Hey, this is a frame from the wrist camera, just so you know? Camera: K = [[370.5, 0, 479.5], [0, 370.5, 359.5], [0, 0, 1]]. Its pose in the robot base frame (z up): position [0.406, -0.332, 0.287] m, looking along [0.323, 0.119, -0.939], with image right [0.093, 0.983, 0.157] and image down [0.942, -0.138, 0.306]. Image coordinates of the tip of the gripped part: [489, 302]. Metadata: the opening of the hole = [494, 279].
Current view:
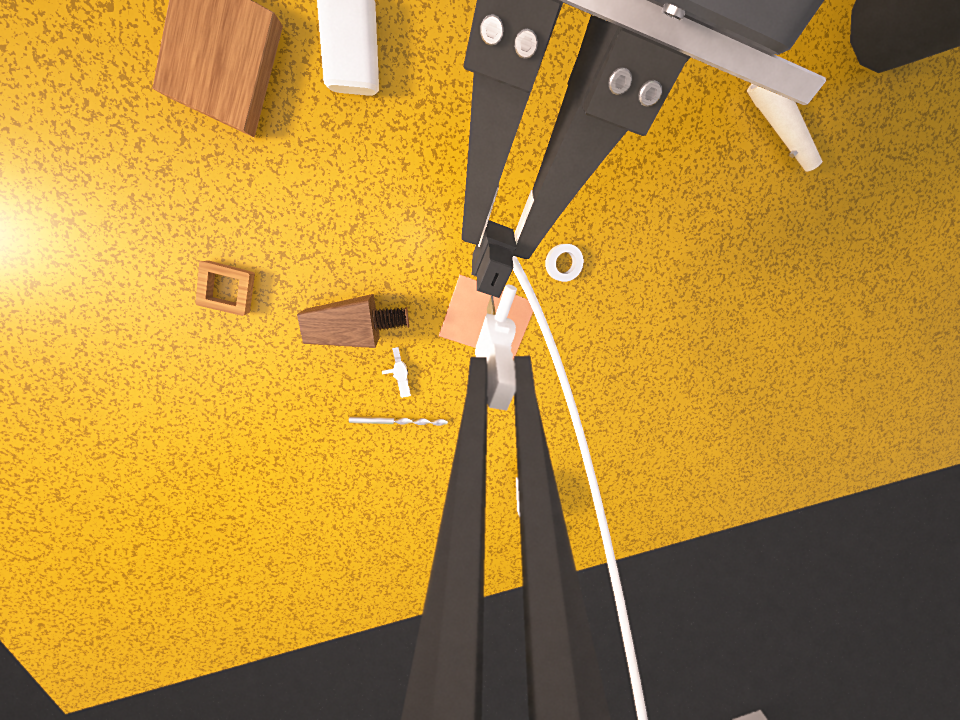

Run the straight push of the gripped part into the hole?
No. Tilt the gripped part's back end 3° left and 3° away from the camera, pivoting on its leading end. Roll it 5° clockwise, as seen from its back end. Move the gripped part 1.9 mm right and 0.8 mm away from the camera. Then push it straight in.
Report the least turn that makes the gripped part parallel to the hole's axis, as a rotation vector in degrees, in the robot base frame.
[3, 3, 0]
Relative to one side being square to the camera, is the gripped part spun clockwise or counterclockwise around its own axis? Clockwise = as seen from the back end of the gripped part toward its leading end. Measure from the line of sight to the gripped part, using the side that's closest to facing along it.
Clockwise
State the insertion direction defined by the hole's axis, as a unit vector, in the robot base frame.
[-0.35, 0.18, -0.92]
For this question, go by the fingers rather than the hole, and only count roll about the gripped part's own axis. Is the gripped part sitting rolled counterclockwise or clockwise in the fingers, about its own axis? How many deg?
Clockwise, 18°
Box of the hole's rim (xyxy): [490, 272, 499, 286]
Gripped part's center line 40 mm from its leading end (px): [502, 392]
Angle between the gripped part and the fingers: 7°
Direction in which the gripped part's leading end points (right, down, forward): [-0.05, -0.60, 0.80]
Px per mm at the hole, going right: 3.0
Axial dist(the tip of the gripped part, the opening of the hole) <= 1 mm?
No
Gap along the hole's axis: 15.4 mm
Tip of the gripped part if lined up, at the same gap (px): [496, 304]
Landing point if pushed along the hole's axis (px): [488, 278]
